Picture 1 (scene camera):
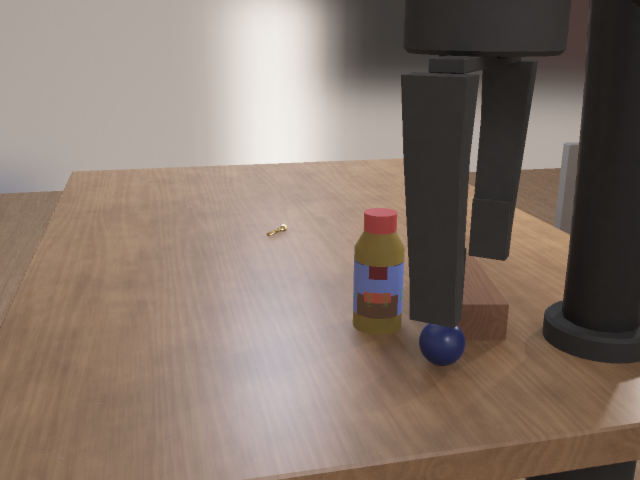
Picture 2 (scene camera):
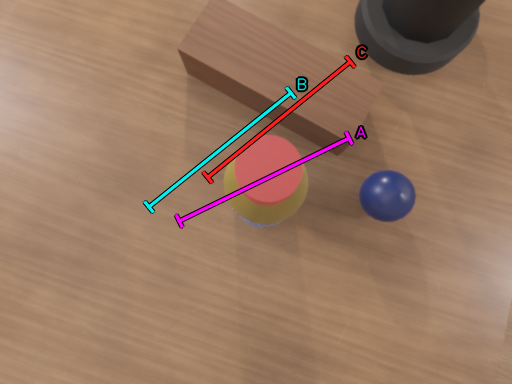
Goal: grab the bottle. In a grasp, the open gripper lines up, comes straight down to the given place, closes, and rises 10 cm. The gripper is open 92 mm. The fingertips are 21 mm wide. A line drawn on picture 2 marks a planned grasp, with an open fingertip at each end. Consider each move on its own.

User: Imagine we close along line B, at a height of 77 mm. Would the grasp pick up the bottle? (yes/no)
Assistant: no

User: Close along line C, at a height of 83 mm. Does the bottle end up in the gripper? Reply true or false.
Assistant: false
